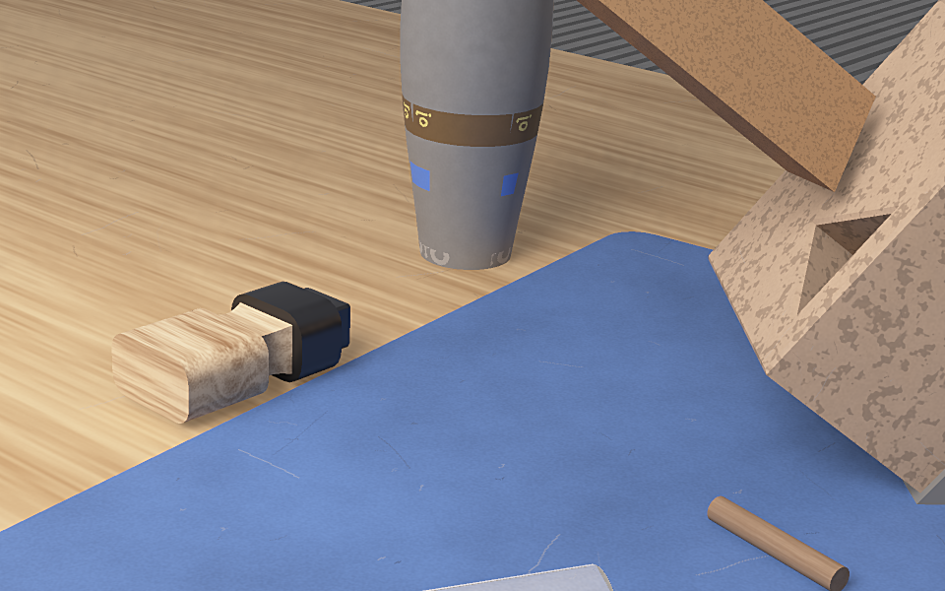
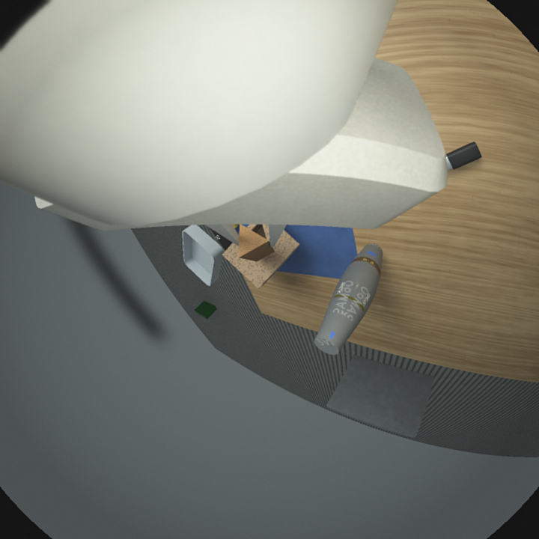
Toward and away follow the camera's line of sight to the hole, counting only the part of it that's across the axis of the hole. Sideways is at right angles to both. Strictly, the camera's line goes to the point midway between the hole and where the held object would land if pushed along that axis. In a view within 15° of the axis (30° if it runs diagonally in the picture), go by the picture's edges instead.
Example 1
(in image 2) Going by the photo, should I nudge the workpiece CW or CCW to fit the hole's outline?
Nudge it 41.5° CW.
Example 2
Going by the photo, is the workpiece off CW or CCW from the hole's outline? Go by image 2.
It's off 41.5° CCW.
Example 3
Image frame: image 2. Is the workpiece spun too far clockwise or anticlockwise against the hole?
anticlockwise
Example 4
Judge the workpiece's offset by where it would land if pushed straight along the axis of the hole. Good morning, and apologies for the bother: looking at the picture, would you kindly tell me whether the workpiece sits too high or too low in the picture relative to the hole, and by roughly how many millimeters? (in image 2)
Too low, by 26 mm
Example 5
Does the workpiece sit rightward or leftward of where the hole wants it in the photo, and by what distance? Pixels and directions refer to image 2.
Rightward, 7 mm
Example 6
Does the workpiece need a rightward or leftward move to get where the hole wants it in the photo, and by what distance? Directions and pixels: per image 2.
Leftward, 7 mm
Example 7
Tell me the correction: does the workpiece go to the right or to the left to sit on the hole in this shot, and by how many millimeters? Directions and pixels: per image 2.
To the left, 7 millimeters
